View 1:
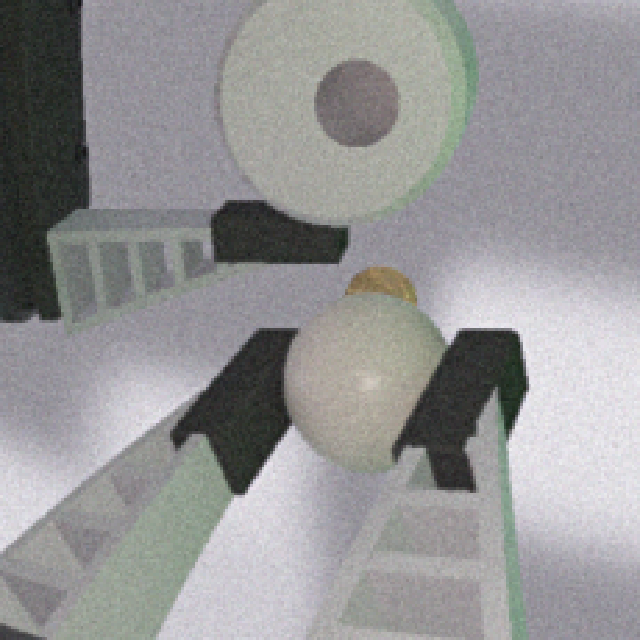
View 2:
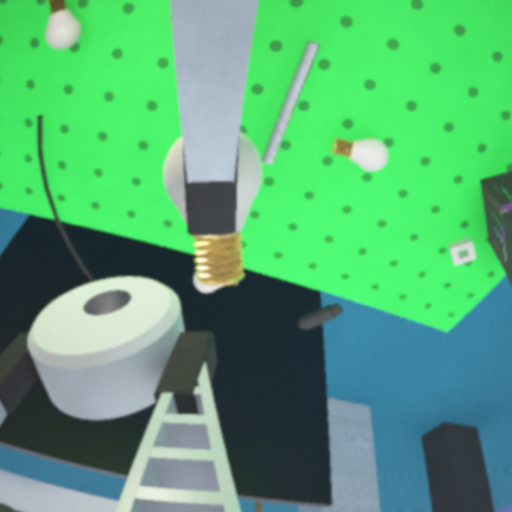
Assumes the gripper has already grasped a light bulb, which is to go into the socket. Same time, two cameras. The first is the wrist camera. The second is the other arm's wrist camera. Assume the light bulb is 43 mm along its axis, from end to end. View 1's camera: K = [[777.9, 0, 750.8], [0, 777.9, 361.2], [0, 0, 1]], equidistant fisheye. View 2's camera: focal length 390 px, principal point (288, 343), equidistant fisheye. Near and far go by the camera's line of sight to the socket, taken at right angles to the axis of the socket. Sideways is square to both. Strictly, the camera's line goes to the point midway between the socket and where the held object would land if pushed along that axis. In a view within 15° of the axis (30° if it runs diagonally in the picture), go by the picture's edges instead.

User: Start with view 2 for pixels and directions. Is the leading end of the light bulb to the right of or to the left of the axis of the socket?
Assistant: Right

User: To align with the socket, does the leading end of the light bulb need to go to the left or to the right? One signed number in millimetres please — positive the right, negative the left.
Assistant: -34.2
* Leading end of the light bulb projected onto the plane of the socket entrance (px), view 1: (385, 290)
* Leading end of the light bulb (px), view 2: (220, 278)
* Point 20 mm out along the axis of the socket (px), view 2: (92, 239)
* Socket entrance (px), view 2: (107, 301)

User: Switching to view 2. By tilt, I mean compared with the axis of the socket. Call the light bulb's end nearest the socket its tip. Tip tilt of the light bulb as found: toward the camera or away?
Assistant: As found, the tip is tilted 8.4° toward the camera.

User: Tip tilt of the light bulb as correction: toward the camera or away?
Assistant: As correction, the tip should be tilted 8.4° away from the camera.
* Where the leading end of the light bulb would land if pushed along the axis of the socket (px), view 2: (221, 291)
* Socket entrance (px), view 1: (356, 104)
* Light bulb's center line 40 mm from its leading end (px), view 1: (366, 419)
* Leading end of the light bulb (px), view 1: (380, 299)
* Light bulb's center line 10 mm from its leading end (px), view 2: (217, 244)
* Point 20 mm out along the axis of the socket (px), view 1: (323, 131)

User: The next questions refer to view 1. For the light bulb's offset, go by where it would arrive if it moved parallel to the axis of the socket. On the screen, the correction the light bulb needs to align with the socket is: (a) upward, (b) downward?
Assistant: (a) upward

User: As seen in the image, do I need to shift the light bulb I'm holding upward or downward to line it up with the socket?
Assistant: upward
